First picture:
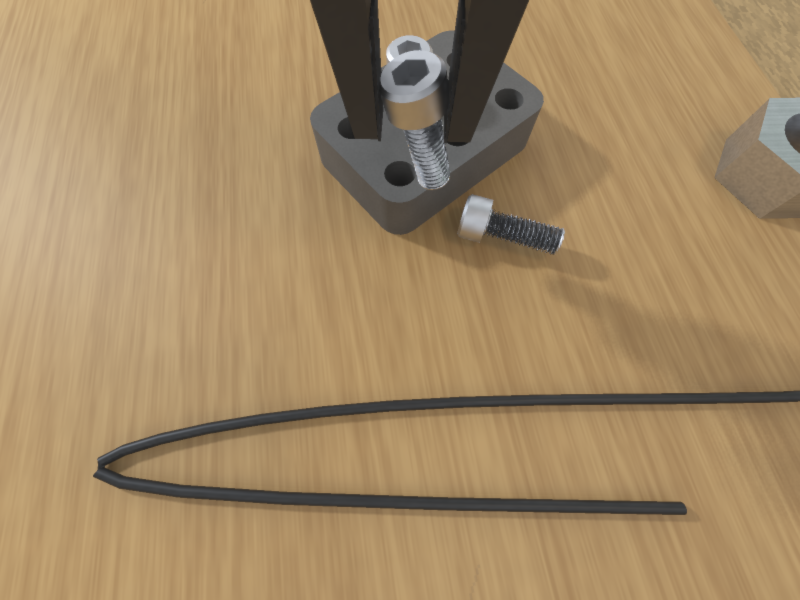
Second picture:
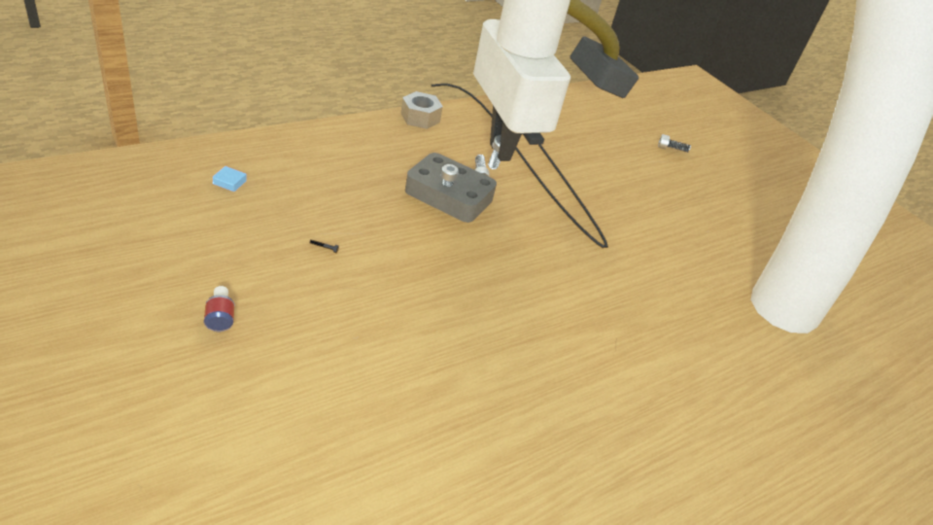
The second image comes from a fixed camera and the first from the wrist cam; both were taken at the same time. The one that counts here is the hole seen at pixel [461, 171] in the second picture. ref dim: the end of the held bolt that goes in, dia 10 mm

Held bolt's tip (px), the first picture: (434, 177)
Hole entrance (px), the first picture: (457, 134)
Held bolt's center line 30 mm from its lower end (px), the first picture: (414, 90)
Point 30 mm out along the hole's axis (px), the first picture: (471, 52)
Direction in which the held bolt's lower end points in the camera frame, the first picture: [0.23, 0.37, 0.90]
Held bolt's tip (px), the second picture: (493, 165)
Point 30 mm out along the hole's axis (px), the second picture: (466, 144)
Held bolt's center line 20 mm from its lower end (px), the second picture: (498, 151)
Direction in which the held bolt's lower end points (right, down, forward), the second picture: [-0.22, 0.57, 0.79]
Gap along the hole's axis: 10.9 mm
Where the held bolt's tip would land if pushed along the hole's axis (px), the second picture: (490, 174)
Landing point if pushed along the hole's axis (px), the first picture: (431, 199)

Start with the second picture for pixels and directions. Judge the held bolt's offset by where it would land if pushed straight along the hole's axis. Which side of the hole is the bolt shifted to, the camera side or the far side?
The far side, 4.4 mm.

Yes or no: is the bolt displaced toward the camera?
No

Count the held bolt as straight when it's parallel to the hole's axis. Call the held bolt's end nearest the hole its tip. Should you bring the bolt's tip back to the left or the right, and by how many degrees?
The right, 5°

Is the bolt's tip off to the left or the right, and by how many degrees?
The left, 5°

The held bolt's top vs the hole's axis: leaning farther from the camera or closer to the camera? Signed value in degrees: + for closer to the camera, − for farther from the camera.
+12

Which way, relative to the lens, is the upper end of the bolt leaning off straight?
Toward the lens

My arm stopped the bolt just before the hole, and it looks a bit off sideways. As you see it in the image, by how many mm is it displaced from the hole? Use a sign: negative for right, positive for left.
-28.6 mm

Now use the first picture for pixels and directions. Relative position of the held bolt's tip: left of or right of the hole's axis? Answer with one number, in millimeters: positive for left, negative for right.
+5.2

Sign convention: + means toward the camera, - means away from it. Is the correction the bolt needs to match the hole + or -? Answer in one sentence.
The correction is -.

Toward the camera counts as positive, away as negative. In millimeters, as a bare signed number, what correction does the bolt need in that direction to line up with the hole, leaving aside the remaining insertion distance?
-28.5
